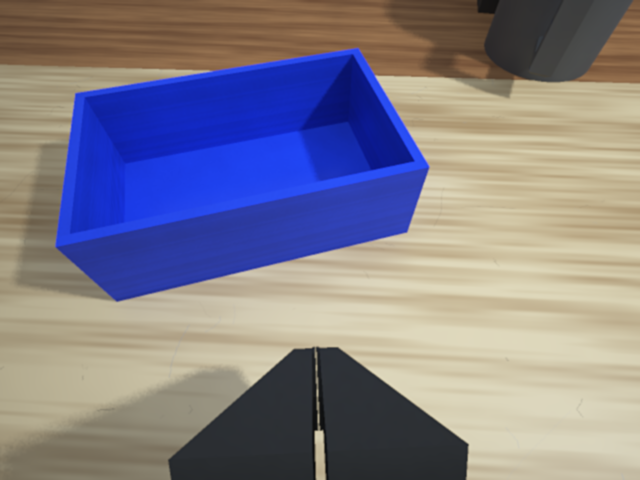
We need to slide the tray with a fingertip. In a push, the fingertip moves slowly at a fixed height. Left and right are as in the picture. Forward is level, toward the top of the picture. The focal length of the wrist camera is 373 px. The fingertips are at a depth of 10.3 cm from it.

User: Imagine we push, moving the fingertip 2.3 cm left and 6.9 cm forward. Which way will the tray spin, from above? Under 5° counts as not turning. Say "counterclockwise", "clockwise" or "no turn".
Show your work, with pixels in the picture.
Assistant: The push goes from (316, 361) to (255, 175).
In the picture, it goes mostly up.
The center of mass is at (248, 173). Projected to the push's height, it's at (240, 138).
The push's line passes through the center of mass.
Pushing up, through the center of mass, slides it with almost no turn.
Answer: no turn
